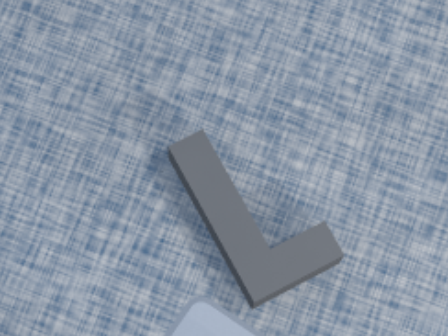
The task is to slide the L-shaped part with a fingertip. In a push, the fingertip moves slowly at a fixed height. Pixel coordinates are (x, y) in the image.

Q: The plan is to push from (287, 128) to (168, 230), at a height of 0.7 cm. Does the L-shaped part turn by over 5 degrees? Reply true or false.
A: true
